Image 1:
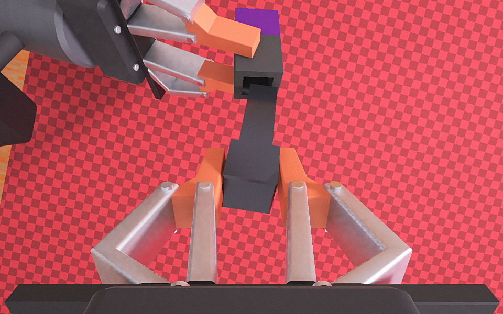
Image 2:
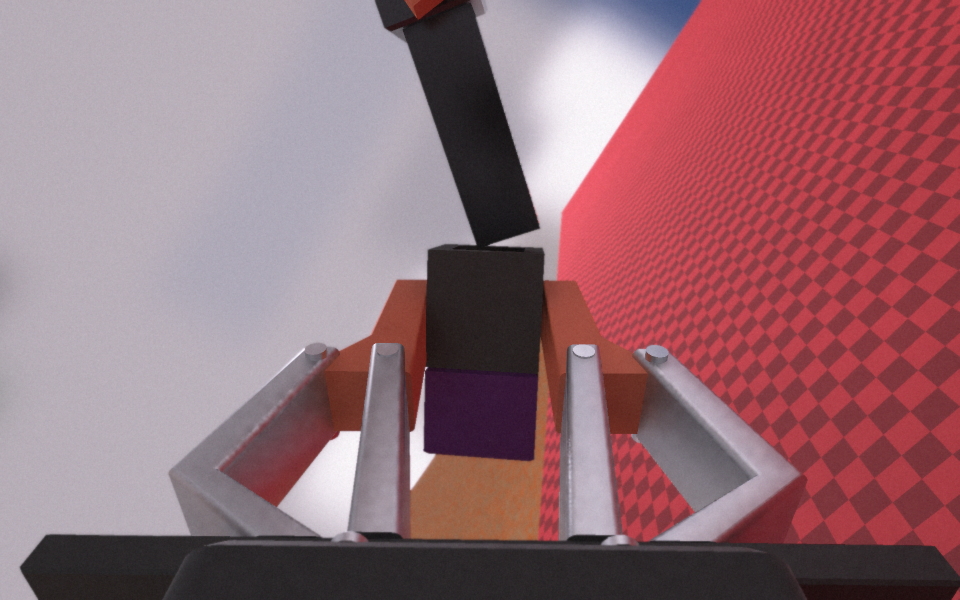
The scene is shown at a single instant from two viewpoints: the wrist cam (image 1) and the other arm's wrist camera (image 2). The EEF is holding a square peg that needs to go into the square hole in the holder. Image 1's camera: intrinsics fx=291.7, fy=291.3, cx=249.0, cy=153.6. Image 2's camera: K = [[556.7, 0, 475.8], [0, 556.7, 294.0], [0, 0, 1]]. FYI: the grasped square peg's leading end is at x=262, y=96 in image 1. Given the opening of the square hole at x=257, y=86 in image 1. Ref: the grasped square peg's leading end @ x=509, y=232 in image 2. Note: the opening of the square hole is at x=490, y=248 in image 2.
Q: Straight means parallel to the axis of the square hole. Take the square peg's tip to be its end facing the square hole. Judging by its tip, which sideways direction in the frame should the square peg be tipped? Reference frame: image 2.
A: Left
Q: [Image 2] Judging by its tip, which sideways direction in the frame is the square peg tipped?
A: Right
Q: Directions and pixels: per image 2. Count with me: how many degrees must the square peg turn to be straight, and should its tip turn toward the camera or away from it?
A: 9 degrees, toward the camera.
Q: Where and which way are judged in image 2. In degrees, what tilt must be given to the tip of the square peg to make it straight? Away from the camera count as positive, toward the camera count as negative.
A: -9°
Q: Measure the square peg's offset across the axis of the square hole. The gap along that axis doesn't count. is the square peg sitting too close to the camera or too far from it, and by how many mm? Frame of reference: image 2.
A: too far from the camera, 3.6 mm
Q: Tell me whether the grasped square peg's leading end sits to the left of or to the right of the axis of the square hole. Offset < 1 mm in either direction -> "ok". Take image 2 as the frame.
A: right
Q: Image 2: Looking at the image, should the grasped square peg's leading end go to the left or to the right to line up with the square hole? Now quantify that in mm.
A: 5.1 mm left
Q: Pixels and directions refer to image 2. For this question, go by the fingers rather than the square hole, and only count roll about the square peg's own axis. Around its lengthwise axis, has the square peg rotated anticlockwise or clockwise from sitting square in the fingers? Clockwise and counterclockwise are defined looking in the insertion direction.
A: clockwise
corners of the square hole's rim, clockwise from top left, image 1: x=243, y=76, x=273, y=77, x=269, y=95, x=241, y=94
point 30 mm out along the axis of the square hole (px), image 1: x=258, y=127
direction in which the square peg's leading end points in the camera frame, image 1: [0.11, -0.71, 0.70]
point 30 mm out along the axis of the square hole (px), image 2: x=494, y=135
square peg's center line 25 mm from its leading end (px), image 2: x=480, y=144
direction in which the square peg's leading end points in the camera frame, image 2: [0.32, 0.91, 0.26]
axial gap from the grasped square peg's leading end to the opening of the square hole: 4.5 mm
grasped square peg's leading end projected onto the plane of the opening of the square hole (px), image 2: x=508, y=248
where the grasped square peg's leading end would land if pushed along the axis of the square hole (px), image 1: x=262, y=91
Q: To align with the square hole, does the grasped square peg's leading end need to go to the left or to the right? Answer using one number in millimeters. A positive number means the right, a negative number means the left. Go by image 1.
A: -3.1
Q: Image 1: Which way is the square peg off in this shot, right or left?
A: It's off to the right.
